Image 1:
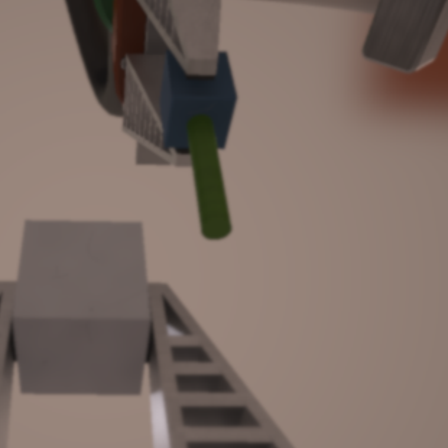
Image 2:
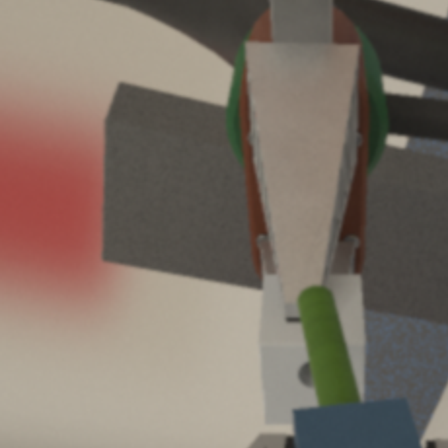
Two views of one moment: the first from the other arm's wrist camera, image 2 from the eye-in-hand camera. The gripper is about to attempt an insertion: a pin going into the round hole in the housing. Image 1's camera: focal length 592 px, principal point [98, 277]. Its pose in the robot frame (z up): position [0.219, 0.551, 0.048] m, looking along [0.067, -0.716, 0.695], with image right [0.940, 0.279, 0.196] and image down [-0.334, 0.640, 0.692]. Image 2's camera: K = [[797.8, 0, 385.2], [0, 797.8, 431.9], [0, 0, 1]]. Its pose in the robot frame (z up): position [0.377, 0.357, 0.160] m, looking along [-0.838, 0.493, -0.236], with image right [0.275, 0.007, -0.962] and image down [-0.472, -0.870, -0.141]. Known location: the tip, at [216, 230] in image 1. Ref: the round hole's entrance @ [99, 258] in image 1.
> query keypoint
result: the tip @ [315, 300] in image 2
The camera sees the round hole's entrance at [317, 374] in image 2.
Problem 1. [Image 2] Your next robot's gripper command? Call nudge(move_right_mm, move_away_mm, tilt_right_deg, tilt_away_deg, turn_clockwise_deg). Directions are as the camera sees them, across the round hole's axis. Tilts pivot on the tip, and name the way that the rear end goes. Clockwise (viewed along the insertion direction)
nudge(0.3, 27.1, -8, 0, 0)

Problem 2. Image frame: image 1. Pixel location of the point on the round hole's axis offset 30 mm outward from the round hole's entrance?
[98, 177]

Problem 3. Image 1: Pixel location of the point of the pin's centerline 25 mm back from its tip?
[204, 157]

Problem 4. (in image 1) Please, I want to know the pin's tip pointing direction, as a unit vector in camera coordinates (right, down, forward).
[0.00, 0.79, -0.61]

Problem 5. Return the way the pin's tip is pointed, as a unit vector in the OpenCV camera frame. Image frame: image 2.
[-0.20, -0.69, 0.69]

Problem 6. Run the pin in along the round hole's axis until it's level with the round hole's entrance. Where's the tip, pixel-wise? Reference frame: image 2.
[315, 271]

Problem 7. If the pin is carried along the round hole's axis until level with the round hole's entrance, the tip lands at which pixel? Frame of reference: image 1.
[223, 259]
